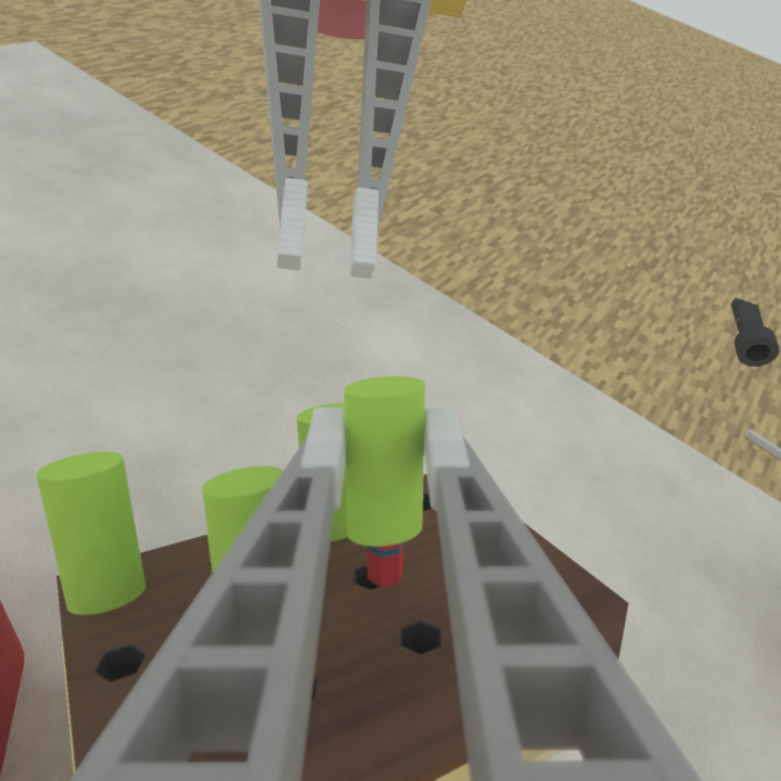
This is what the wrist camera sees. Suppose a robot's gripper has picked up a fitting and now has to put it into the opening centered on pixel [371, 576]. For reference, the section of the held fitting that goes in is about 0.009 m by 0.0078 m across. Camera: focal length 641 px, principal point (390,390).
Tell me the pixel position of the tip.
(385,576)
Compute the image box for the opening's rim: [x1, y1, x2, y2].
[354, 564, 388, 588]
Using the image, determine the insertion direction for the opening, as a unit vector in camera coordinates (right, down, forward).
[0.00, 0.93, 0.38]
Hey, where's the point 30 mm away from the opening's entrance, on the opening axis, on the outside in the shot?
(370,474)
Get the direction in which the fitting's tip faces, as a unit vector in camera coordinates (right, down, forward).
[0.00, 0.93, 0.38]
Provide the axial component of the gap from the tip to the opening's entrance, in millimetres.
6.1 mm
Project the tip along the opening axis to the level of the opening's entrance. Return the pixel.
(385,596)
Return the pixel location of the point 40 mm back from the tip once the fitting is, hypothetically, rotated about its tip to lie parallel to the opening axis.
(385,427)
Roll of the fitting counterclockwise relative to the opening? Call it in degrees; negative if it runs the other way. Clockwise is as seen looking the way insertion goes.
-11
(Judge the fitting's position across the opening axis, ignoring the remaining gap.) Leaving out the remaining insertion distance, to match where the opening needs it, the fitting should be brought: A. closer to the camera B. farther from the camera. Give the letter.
B
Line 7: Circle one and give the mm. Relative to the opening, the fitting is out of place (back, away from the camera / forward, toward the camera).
Forward, toward the camera, 7.9 mm
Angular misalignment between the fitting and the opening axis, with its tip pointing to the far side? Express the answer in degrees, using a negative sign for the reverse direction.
0
